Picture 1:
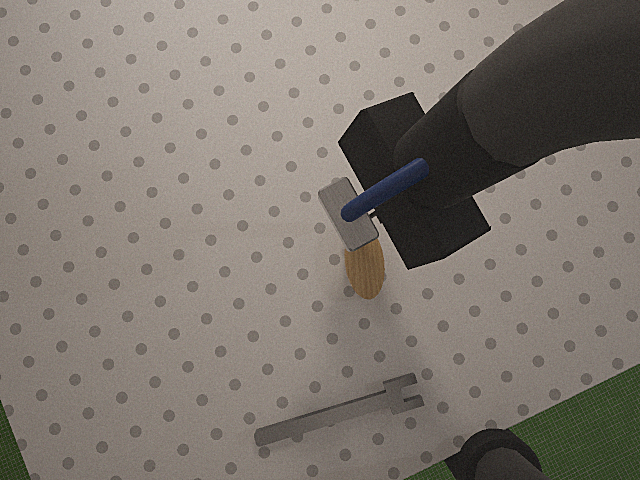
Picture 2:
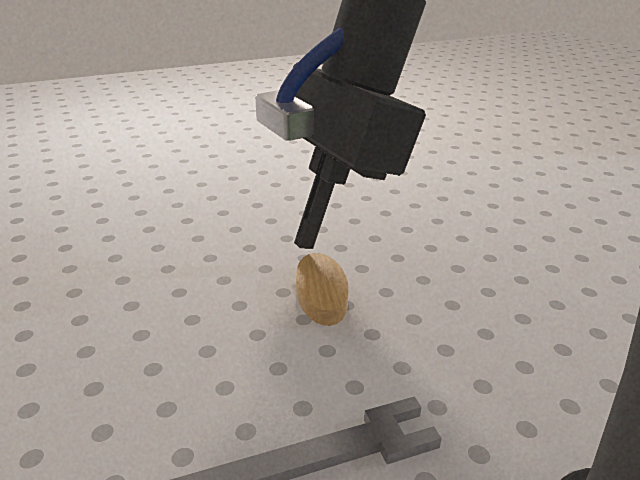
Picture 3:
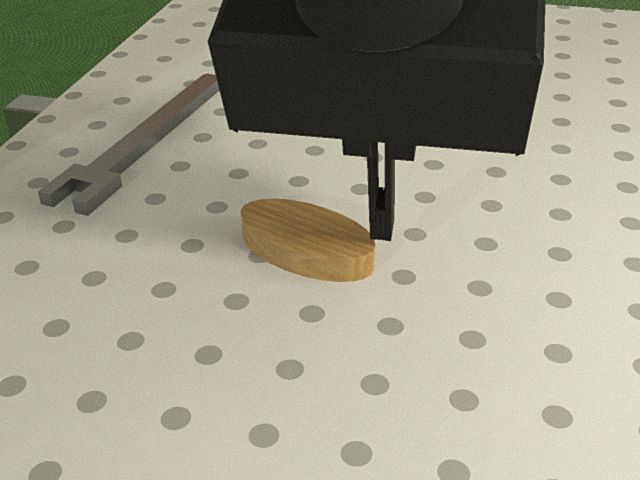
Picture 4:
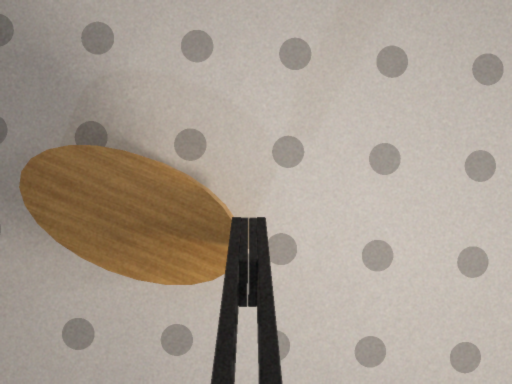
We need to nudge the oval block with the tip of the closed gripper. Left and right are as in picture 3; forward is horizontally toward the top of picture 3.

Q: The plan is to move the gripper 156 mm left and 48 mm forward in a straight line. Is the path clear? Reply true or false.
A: true
